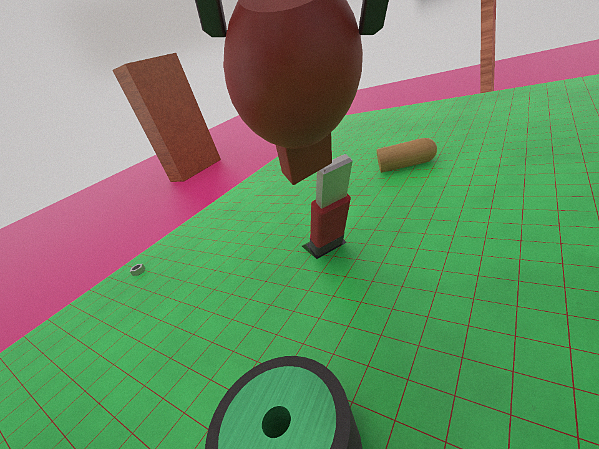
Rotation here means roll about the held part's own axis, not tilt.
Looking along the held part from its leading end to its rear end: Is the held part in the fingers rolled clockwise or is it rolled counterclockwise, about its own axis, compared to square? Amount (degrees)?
clockwise, 32°
